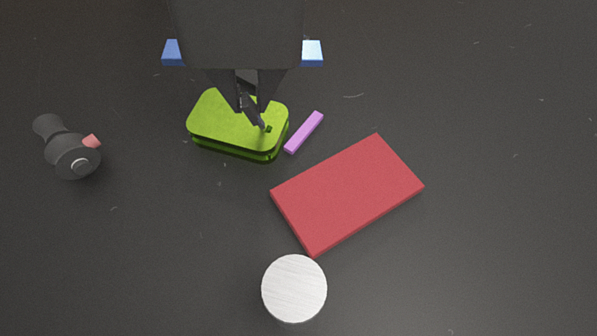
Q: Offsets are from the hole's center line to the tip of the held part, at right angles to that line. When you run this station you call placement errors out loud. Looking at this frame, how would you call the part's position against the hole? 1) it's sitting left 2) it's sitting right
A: 1
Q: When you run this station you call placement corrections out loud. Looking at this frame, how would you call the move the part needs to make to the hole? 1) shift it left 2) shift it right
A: 2
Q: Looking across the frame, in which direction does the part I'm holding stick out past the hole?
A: To the left.
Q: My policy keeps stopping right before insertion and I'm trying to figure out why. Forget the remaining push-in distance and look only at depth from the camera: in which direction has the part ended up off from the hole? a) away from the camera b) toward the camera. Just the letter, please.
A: a
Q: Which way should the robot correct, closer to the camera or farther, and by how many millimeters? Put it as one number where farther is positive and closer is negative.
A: -2.4 mm
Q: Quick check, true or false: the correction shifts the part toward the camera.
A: True
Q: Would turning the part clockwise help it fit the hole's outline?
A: Yes.
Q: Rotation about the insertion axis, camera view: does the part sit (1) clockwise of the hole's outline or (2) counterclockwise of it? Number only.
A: 2
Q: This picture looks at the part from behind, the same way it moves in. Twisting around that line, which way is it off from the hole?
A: Counterclockwise.
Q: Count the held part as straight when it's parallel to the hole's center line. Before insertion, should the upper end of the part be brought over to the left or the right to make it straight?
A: right
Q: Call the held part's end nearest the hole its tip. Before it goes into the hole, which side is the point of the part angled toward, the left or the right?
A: It's angled toward the right.
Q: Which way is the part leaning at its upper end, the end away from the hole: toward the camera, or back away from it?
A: Toward the camera
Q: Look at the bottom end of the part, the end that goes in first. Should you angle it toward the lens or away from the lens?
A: toward
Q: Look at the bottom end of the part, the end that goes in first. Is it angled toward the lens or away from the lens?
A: away
